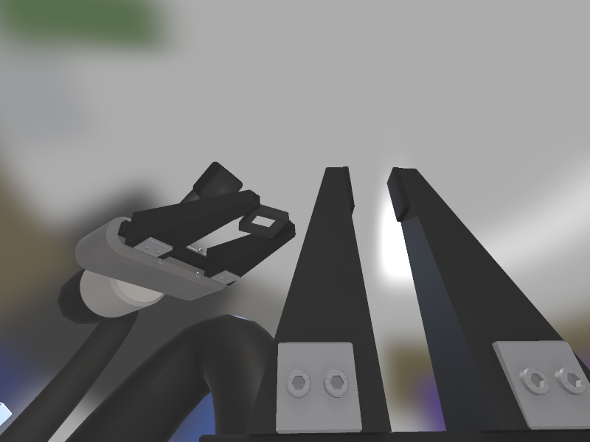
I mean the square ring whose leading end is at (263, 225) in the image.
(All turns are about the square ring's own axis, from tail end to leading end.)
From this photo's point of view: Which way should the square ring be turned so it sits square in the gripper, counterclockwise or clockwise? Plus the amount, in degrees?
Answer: 26 degrees clockwise
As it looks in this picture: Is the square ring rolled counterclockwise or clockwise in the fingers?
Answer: Counterclockwise
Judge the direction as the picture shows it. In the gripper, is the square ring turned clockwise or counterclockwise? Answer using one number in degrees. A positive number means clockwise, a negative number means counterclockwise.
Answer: -26
